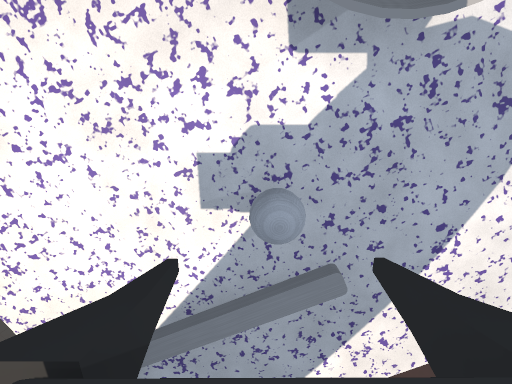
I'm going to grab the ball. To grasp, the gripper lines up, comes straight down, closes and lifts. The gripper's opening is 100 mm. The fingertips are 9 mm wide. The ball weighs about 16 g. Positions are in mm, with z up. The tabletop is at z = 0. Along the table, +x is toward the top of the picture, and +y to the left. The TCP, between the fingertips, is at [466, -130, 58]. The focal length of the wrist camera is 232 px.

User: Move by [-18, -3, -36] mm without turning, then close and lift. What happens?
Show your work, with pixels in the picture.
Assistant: Open fingertips: [201, 257] and [348, 256]
Their height above the table: 22 mm
Way in: clear.
Between the pads: nothing. They close 6 mm to the side of it.
Answer: The fingers miss it, and close on air.

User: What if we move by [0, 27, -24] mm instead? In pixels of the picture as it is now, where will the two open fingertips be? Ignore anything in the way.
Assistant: [147, 242] and [309, 241]
